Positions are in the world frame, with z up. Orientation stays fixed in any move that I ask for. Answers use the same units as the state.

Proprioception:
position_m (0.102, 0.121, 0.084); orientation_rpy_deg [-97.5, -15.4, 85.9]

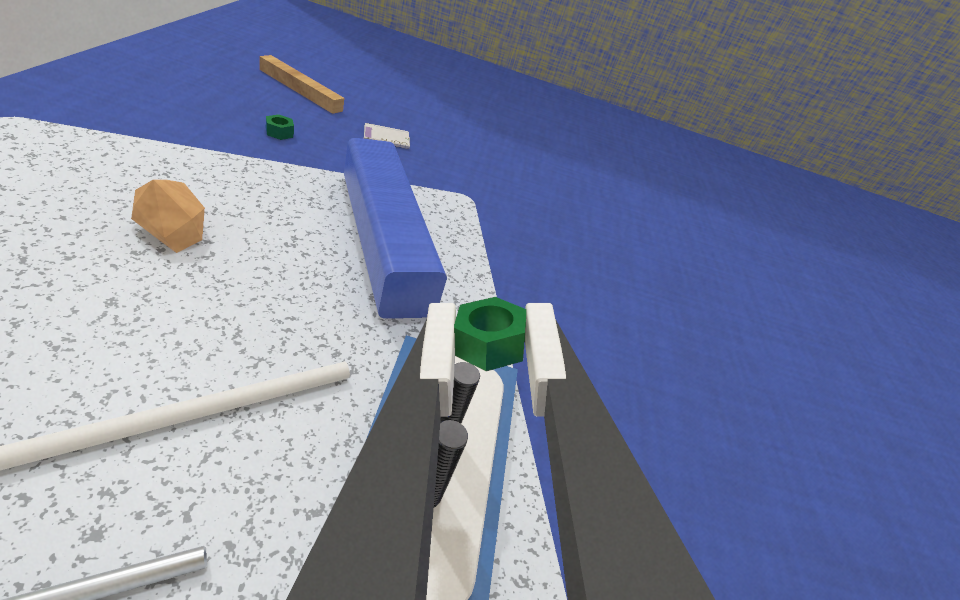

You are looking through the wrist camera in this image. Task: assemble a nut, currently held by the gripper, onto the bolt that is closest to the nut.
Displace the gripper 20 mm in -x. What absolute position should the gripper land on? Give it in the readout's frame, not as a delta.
(0.082, 0.121, 0.084)

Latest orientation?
[-97.5, -15.4, 85.9]

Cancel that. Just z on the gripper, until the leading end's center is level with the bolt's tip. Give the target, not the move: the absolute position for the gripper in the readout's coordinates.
(0.102, 0.121, 0.047)
